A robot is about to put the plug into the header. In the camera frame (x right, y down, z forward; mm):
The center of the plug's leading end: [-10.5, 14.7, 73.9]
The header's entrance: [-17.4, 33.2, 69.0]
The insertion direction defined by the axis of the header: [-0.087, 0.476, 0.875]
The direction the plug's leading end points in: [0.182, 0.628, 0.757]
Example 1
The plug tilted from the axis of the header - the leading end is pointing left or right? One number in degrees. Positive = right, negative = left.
+15.4
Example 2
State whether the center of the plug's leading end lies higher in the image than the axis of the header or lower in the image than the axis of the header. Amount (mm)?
higher, 19 mm
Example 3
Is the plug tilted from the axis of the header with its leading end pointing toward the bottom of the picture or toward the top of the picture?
down
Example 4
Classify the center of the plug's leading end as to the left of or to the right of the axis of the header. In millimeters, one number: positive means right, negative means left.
+6
